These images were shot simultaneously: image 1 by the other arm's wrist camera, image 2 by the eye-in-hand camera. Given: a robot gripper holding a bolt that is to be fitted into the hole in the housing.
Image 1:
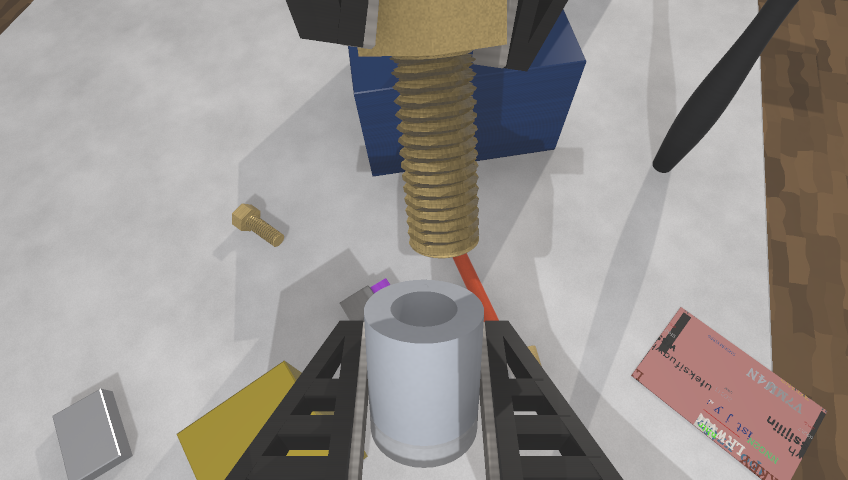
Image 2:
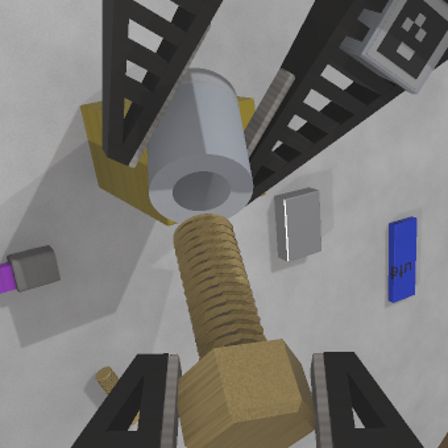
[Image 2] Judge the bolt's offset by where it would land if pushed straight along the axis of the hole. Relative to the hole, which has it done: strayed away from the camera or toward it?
toward
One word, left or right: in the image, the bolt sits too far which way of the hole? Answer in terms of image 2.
left
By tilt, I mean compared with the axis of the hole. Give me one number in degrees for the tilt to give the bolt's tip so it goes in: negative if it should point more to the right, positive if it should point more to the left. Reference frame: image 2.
-7°
